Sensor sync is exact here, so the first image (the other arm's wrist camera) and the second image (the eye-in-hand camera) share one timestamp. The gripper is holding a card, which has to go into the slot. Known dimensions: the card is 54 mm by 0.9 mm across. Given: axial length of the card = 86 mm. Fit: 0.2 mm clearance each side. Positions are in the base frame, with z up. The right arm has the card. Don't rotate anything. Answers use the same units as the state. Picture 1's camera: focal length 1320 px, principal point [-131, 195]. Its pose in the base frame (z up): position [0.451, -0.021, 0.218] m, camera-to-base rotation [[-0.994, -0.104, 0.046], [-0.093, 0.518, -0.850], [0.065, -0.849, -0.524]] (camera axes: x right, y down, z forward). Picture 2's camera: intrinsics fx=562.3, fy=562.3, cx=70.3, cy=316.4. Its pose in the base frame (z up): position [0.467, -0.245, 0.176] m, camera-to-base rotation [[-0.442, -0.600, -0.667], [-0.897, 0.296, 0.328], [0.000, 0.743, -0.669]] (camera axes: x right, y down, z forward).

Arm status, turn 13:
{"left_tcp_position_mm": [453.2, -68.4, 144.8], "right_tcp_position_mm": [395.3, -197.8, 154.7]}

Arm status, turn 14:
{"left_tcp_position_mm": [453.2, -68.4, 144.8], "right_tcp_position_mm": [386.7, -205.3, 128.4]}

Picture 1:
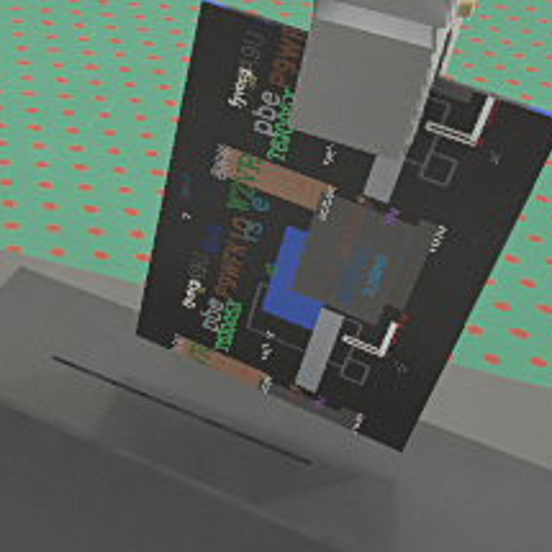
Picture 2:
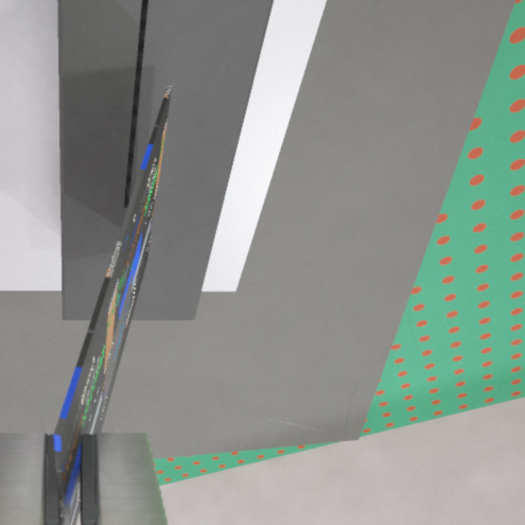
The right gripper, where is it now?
[386.7, -205.3, 128.4]
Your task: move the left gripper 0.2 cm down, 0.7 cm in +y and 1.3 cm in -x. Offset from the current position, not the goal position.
[-13.0, 7.0, -2.0]
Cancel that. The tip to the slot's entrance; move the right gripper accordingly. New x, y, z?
[402.3, -206.1, 121.0]
